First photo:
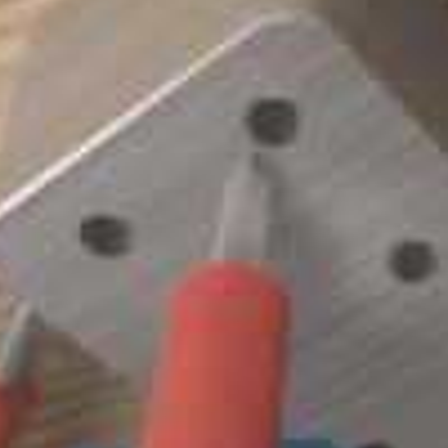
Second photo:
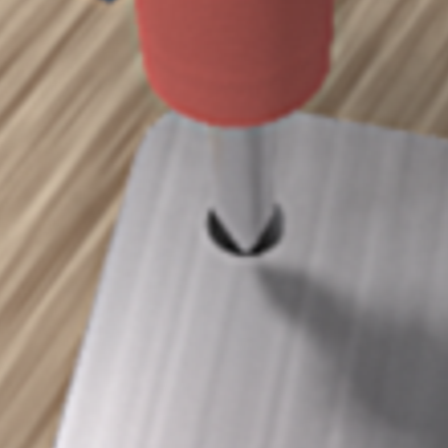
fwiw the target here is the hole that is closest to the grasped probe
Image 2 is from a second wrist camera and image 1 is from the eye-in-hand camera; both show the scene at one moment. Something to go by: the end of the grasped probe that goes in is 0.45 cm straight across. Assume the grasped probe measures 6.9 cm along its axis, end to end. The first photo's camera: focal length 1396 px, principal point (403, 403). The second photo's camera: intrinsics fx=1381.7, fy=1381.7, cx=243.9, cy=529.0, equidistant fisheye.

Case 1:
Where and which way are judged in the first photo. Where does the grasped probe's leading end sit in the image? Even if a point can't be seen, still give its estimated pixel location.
(253, 152)
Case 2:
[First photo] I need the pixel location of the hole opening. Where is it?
(273, 122)
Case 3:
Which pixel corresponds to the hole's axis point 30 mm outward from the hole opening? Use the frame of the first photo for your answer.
(265, 317)
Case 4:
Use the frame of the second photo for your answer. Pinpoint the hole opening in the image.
(246, 223)
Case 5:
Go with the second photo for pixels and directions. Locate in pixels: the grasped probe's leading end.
(246, 248)
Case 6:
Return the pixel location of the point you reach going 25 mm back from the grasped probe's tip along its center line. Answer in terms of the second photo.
(237, 42)
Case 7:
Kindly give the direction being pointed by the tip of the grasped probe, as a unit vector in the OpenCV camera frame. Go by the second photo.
[0.02, 0.31, 0.95]
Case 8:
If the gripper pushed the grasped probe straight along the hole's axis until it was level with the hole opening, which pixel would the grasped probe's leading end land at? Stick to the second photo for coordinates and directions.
(246, 259)
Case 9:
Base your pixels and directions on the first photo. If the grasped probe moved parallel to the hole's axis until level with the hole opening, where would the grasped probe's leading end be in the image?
(254, 142)
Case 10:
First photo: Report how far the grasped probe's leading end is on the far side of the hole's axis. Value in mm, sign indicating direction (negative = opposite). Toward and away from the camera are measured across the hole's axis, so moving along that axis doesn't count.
2.7
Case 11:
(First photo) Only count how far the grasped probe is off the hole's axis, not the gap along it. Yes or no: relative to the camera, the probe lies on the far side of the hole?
Yes
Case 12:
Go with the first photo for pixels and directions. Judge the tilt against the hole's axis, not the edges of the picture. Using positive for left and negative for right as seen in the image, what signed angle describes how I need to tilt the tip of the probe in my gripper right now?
3°
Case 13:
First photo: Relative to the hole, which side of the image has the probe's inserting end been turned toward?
Right
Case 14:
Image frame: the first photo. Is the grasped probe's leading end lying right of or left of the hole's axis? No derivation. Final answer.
Left
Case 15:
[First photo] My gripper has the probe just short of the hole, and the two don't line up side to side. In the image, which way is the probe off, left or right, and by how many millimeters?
Left, 1.9 mm
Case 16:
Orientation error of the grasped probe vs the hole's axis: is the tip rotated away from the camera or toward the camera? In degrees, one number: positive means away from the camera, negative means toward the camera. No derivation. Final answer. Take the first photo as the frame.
0
